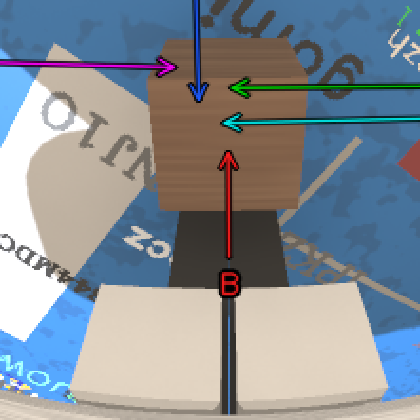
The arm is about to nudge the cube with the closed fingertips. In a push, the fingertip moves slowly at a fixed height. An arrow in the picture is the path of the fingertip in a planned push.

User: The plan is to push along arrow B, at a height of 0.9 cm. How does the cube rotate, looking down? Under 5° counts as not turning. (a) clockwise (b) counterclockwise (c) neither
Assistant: c
